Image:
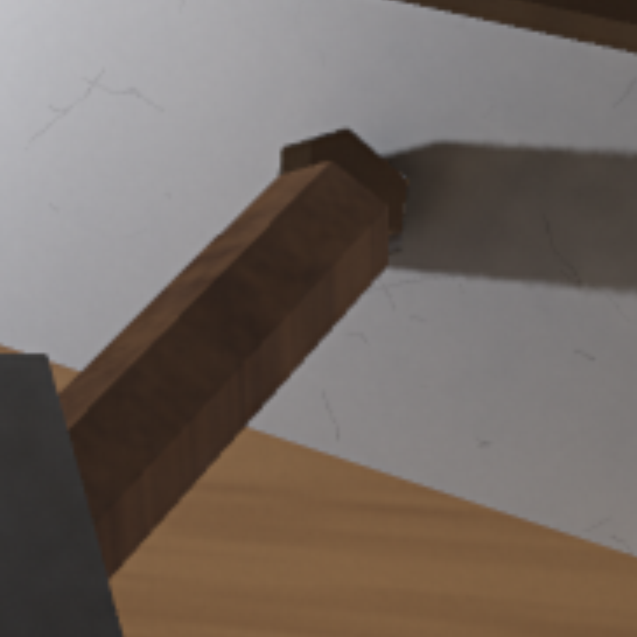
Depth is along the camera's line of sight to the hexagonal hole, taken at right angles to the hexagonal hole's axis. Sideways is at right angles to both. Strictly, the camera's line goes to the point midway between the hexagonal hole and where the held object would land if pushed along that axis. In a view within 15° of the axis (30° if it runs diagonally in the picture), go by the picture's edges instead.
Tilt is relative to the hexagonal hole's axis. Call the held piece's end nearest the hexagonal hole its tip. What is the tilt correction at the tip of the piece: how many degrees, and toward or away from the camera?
10° away from the camera

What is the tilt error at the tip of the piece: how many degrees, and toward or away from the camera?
10° toward the camera

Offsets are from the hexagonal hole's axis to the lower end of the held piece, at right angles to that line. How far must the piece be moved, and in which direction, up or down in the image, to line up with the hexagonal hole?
1 mm up

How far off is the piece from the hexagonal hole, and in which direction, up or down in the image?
1 mm down

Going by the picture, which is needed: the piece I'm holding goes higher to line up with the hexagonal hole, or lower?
higher

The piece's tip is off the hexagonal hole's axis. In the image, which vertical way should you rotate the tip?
Down

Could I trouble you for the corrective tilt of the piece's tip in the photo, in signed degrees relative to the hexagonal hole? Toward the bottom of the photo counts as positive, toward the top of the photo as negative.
+4°

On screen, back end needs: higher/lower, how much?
Higher, 4°
